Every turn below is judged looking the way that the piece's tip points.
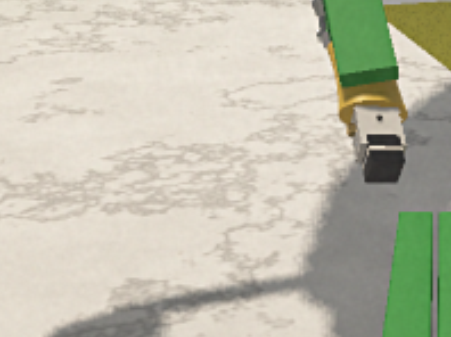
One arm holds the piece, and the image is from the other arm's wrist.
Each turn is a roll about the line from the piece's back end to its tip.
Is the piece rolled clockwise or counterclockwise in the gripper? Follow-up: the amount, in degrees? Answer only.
counterclockwise, 16.7°
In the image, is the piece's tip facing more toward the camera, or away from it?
toward
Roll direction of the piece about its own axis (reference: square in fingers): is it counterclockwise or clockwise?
counterclockwise
